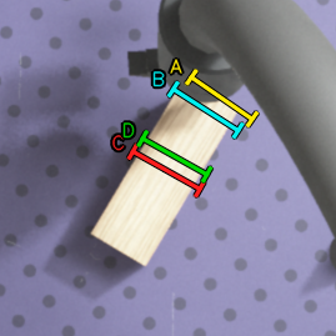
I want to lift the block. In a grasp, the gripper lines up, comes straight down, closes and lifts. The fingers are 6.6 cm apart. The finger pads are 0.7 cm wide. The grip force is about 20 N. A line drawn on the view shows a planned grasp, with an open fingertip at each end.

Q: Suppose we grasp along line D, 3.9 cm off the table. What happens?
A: It's held firmly, and lifts cleanly.
